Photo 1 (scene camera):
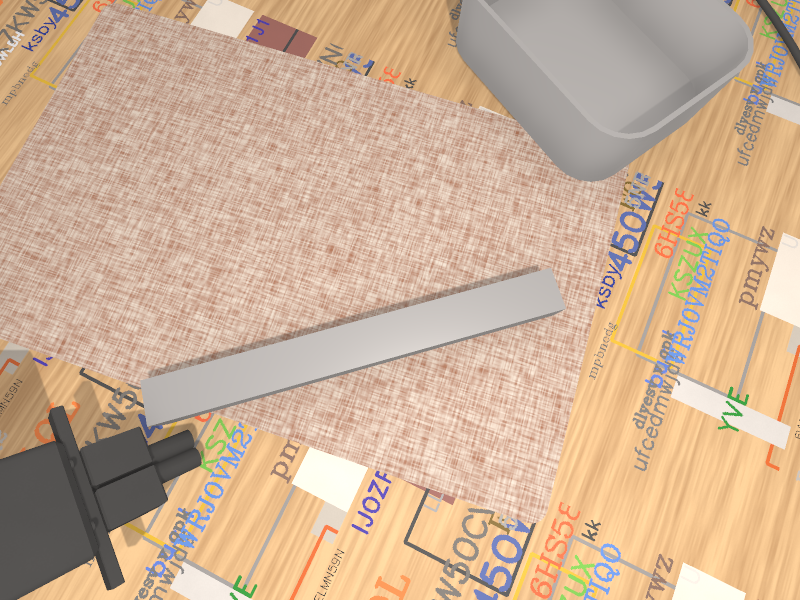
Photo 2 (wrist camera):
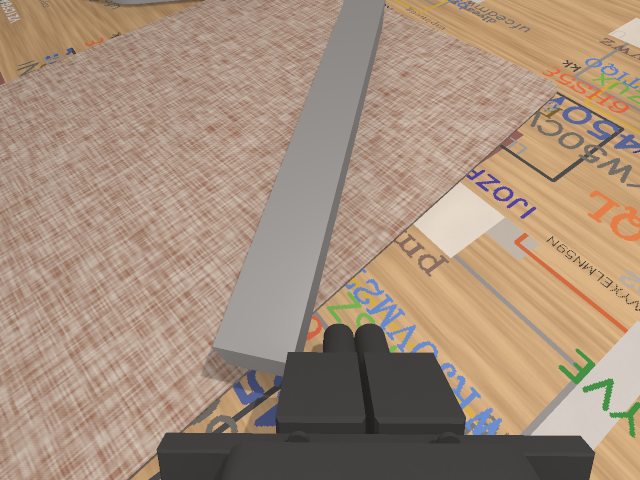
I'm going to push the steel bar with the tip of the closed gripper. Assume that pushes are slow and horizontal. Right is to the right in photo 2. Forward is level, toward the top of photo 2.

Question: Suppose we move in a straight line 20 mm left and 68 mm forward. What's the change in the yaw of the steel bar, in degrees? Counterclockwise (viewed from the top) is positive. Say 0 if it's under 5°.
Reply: -13

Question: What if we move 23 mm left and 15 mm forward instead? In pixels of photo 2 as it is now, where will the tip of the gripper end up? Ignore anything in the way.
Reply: [297, 307]

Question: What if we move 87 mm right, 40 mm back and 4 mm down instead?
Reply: [612, 459]

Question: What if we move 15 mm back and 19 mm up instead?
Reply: [359, 368]
